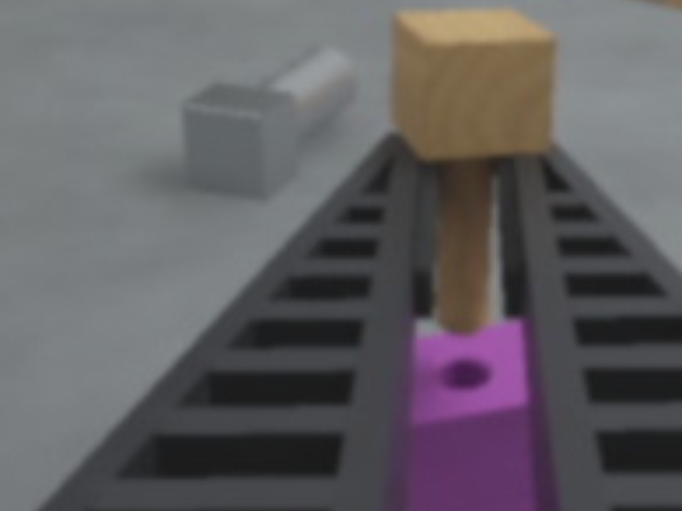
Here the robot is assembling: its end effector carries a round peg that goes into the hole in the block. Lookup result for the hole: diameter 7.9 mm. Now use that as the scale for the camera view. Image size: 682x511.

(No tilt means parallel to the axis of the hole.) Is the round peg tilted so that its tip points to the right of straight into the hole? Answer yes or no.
no
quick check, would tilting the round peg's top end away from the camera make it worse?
yes
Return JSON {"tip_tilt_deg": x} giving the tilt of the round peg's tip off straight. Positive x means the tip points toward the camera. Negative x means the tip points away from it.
{"tip_tilt_deg": 5}
